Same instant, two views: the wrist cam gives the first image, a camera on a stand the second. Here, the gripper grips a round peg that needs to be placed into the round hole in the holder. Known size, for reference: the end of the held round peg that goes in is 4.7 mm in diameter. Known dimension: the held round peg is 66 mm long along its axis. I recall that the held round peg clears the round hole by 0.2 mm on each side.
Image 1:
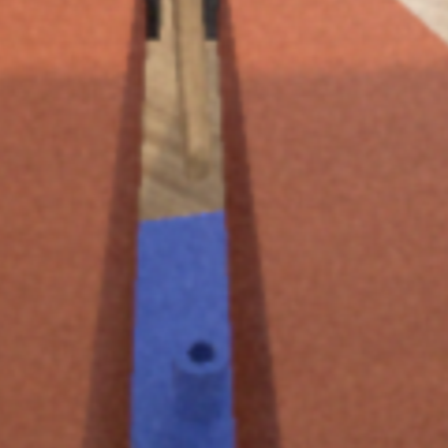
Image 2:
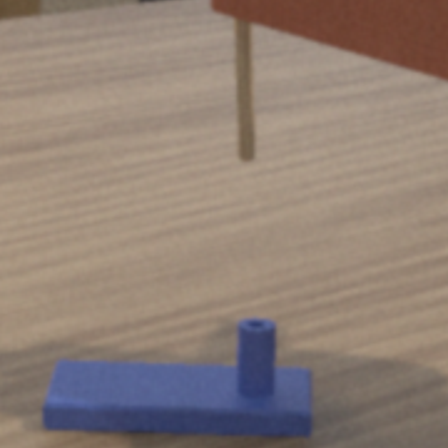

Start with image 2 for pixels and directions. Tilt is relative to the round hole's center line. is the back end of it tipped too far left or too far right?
left
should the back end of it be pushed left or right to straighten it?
right
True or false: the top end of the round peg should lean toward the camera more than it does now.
False
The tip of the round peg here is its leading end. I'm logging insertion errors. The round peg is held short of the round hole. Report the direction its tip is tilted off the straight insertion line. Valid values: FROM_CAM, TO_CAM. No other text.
FROM_CAM
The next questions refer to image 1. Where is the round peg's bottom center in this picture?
[197, 173]
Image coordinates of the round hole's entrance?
[201, 352]
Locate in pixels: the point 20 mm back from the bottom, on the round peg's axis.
[191, 76]
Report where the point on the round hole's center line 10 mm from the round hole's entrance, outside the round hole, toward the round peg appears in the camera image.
[201, 323]
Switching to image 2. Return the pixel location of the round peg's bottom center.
[246, 159]
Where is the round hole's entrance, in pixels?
[257, 324]
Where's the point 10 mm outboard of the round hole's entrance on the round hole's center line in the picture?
[257, 289]
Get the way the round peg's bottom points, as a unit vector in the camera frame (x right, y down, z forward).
[-0.03, 0.91, 0.42]
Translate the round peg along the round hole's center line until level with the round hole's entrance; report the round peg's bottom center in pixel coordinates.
[243, 324]
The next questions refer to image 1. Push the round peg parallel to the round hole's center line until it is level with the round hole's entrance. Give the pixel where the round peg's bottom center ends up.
[195, 337]
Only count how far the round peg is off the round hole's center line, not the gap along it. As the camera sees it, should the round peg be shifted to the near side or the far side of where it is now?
the near side
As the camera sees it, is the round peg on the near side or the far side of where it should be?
the far side
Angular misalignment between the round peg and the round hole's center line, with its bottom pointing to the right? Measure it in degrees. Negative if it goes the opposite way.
3
